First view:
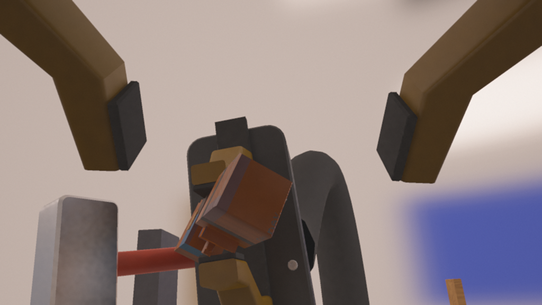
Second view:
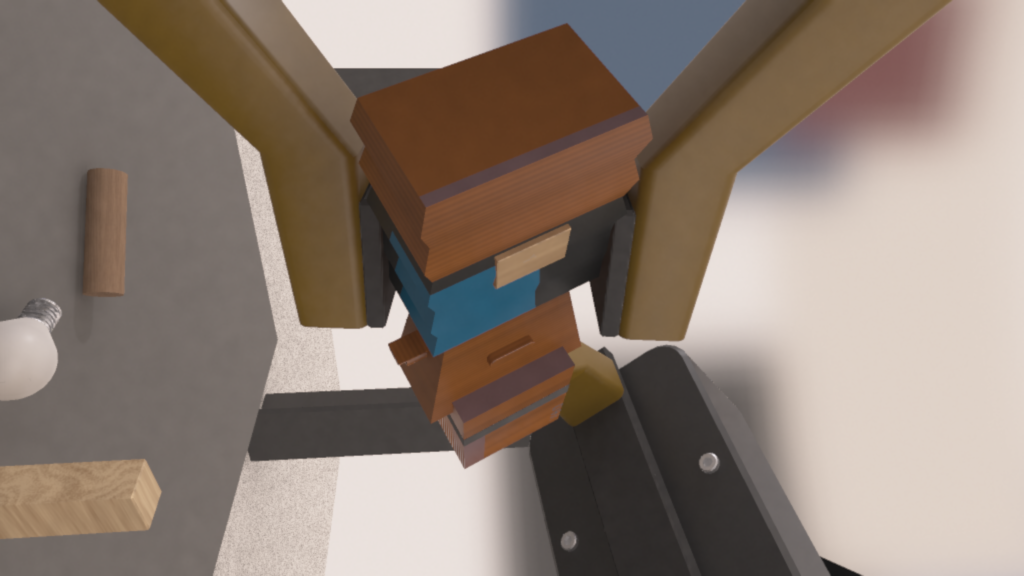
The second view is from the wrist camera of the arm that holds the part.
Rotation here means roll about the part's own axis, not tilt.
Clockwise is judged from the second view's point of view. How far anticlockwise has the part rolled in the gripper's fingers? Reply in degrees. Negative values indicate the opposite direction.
31
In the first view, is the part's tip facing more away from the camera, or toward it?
toward
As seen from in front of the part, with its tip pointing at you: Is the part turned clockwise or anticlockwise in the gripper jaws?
clockwise
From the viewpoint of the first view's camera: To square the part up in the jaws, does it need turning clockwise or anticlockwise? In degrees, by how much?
anticlockwise, 31°
